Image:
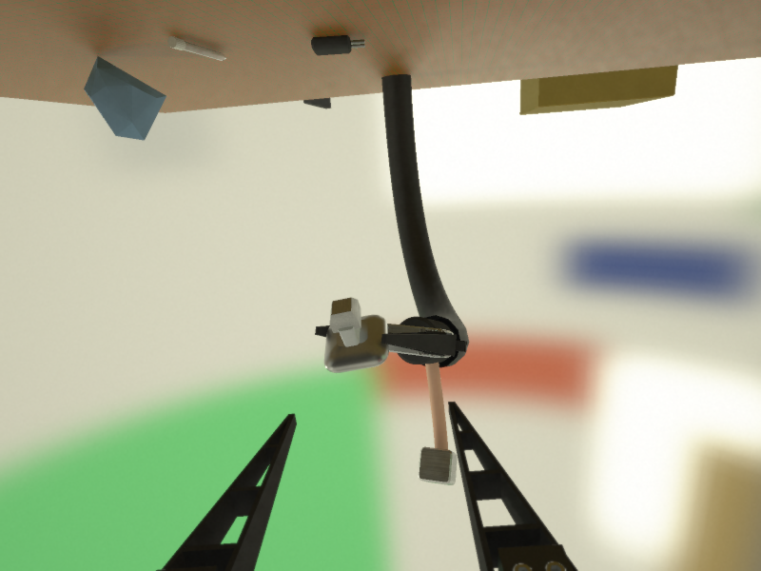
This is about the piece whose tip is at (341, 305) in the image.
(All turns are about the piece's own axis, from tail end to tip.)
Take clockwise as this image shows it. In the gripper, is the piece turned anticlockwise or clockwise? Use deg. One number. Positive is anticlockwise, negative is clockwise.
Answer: +22
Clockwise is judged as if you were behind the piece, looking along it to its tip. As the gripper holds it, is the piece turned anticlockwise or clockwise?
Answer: Clockwise
